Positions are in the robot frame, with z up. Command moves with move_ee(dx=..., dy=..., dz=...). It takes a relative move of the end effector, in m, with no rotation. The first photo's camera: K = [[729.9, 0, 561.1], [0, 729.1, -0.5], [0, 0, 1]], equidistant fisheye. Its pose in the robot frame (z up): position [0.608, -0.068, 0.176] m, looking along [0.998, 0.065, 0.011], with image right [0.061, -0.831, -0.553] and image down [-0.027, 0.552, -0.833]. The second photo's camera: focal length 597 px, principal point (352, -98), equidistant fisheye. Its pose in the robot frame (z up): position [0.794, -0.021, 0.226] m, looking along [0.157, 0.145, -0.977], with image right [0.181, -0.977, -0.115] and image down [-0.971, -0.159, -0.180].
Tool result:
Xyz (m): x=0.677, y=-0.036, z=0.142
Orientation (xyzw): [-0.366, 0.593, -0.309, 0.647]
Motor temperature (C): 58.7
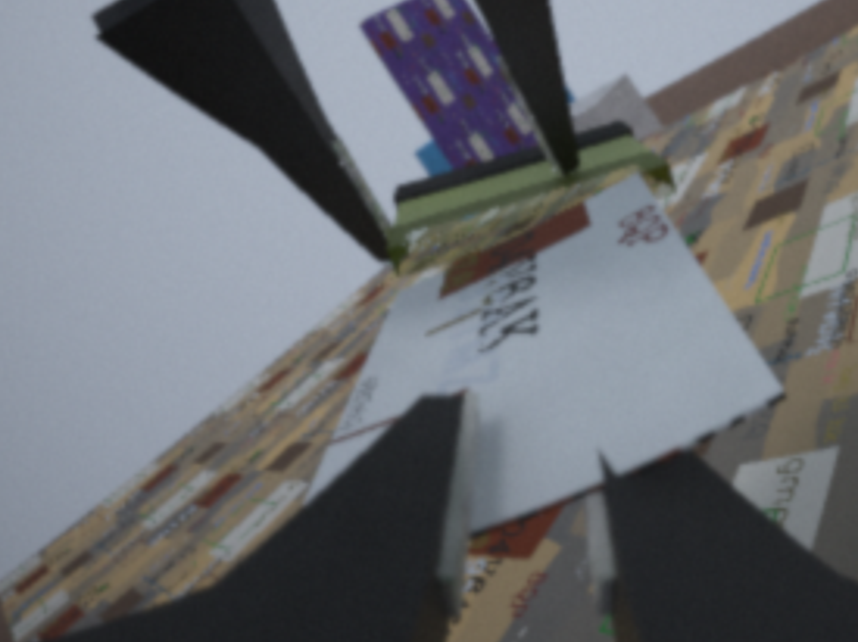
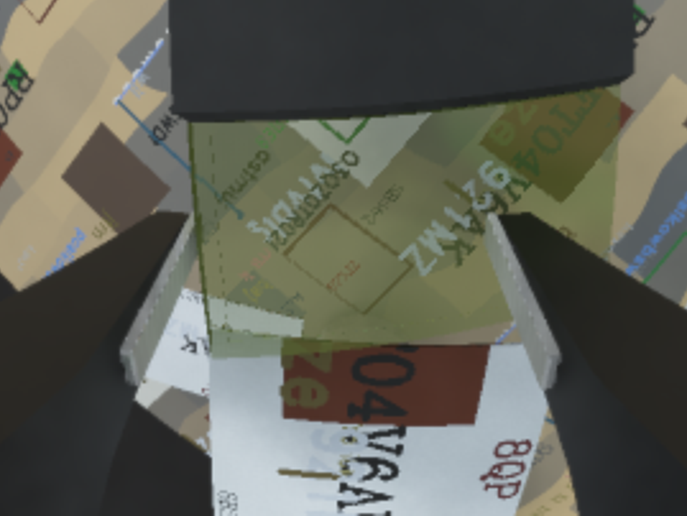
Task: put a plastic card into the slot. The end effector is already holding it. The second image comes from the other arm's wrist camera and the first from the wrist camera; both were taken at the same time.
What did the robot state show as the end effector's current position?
x=0.677, y=-0.036, z=0.142

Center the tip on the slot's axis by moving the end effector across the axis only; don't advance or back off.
move_ee(dx=0.001, dy=-0.004, dz=-0.001)
